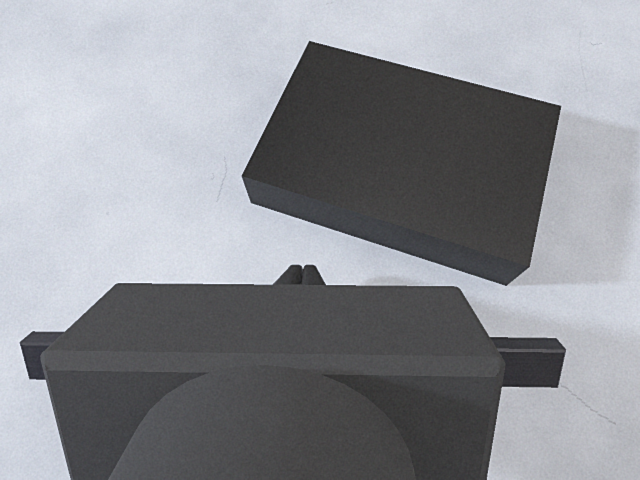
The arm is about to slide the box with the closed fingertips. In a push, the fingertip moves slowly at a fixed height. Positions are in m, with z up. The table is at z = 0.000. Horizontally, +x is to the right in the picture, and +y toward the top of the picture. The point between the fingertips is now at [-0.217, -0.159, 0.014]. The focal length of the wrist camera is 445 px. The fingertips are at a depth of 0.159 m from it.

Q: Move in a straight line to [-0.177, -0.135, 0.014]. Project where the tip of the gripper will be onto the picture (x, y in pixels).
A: [412, 211]

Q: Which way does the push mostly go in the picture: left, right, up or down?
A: right

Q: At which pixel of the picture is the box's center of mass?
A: [401, 155]

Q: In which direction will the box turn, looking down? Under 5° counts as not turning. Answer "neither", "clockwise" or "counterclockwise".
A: counterclockwise

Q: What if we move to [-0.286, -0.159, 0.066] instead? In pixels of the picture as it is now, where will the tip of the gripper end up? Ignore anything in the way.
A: [17, 205]

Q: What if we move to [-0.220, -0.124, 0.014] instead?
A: [297, 187]

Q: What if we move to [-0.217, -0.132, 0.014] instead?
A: [304, 204]

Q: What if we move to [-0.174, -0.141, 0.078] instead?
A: [473, 110]
